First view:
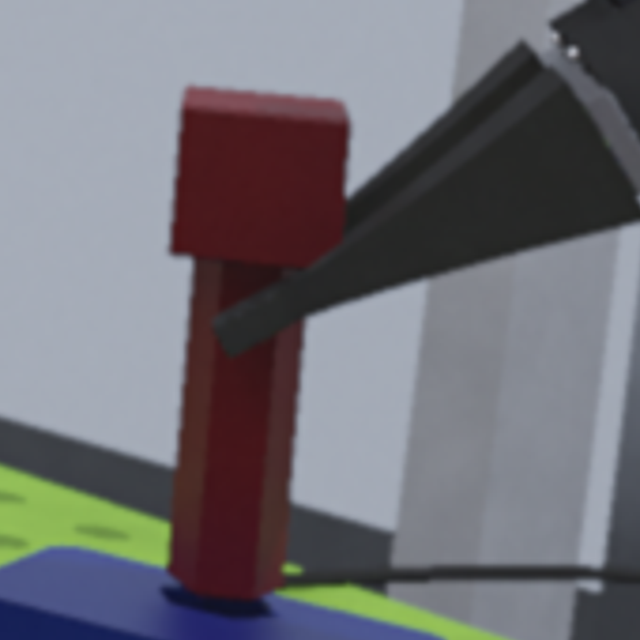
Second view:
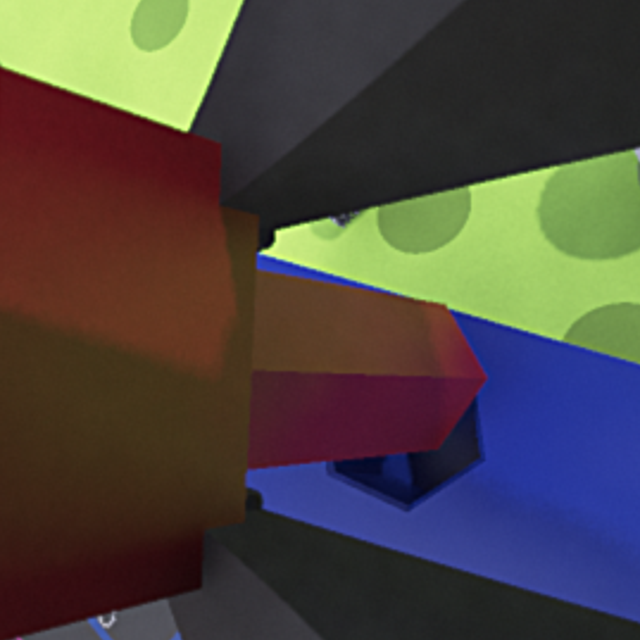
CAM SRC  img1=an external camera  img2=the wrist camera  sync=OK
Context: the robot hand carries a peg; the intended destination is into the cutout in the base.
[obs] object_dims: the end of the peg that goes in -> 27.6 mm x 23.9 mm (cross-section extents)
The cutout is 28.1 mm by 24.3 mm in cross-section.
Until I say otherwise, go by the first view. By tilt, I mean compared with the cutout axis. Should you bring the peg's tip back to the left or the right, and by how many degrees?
The left, 2°
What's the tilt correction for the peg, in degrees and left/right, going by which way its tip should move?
2° left
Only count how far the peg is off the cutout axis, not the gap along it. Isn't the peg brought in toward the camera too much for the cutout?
No
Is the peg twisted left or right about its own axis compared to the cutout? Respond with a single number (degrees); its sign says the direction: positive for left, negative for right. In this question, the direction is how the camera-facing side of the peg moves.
-18
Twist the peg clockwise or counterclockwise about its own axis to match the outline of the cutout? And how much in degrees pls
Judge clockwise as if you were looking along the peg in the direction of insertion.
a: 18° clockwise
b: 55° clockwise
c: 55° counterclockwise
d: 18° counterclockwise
a
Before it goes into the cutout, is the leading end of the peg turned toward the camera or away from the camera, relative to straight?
away
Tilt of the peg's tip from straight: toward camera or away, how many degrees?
Away, 5°
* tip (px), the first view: (223, 584)
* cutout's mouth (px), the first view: (218, 601)
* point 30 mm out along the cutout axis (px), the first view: (234, 473)
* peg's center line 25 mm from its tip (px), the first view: (232, 480)
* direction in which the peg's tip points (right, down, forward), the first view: [-0.07, 1.00, 0.06]
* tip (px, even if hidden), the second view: (401, 375)
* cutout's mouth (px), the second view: (396, 424)
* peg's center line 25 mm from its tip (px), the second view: (333, 372)
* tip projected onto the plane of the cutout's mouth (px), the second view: (406, 376)
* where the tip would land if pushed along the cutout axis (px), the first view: (222, 594)
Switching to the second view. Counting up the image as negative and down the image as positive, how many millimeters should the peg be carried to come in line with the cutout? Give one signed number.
+8.4 mm
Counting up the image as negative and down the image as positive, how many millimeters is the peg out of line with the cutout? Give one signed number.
-8.4 mm
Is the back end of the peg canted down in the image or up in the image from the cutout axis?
down
